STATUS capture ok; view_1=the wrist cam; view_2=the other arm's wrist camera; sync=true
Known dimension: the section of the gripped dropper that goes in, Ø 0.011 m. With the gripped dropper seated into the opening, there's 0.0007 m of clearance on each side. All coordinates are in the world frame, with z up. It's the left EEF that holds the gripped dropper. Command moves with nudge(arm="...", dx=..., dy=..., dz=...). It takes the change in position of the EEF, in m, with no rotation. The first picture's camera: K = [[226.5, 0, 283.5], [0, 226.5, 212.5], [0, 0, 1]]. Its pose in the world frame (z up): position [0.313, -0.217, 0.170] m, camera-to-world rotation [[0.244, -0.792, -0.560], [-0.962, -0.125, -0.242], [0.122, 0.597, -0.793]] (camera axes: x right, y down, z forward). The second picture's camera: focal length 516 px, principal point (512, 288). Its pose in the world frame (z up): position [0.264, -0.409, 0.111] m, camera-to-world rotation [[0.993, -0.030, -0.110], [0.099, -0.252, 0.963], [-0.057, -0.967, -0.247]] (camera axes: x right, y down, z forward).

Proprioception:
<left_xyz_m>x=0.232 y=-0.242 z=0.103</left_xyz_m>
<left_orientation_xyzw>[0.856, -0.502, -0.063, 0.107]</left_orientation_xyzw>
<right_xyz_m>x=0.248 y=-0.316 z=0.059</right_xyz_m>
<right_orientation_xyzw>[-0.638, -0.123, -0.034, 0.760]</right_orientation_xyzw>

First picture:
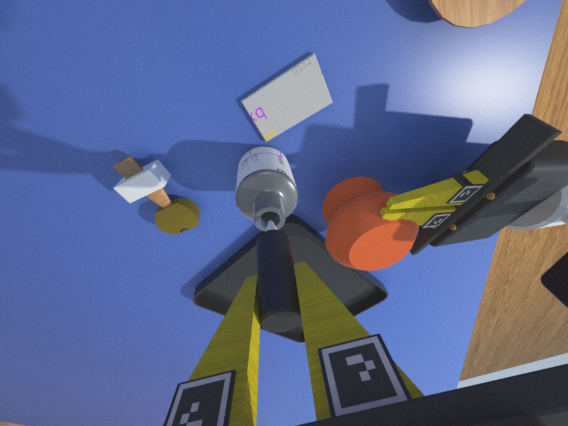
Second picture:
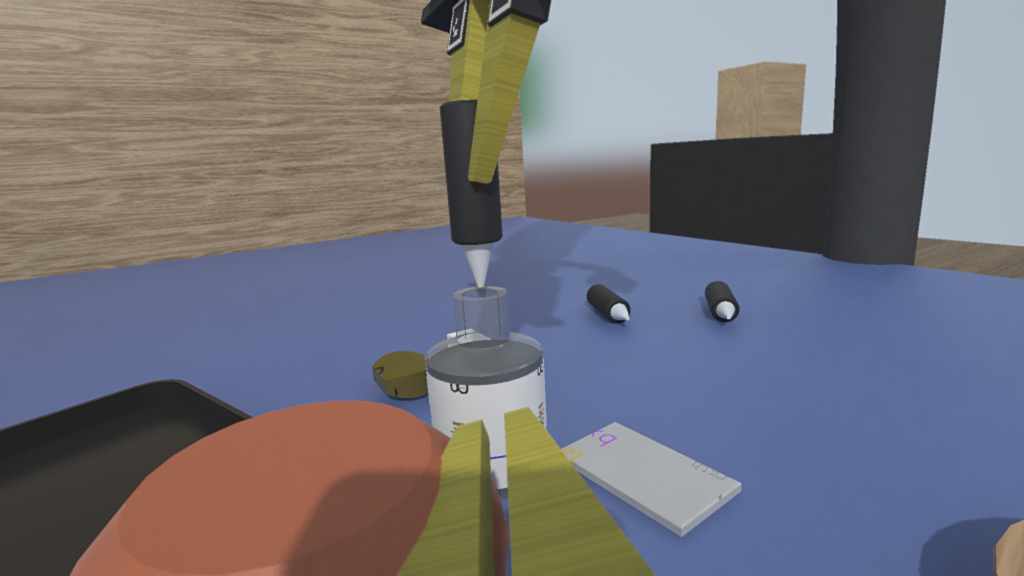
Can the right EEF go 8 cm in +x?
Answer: nudge(arm="right", dx=0.080, dy=0.000, dz=0.000)
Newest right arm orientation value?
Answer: [-0.638, -0.123, -0.034, 0.760]
